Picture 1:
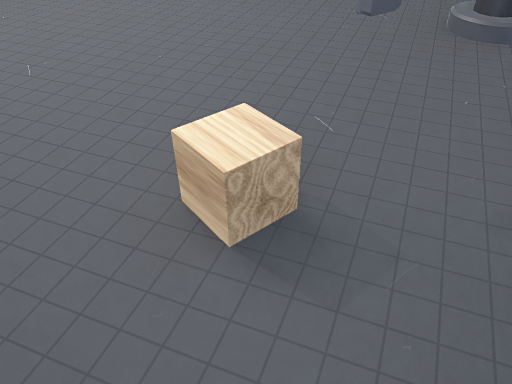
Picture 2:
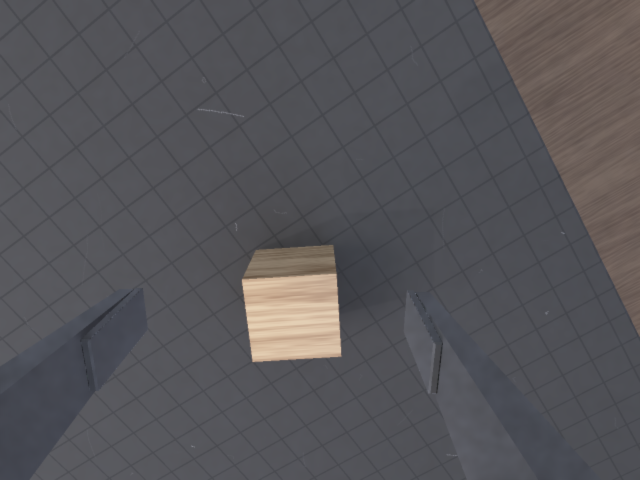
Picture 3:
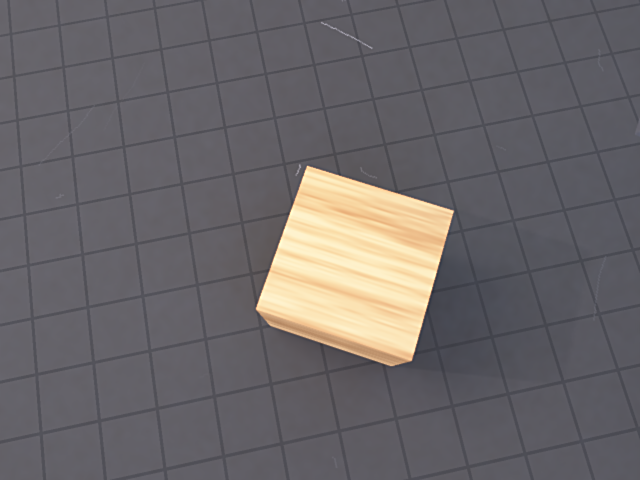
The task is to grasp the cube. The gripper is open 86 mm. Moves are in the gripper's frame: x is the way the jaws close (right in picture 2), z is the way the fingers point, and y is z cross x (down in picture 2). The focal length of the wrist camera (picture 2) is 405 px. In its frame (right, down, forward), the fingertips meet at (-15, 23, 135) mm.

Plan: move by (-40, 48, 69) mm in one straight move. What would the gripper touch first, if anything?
The cube

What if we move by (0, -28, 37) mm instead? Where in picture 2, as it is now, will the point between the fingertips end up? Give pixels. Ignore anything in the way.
(283, 203)

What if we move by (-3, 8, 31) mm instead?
(277, 294)
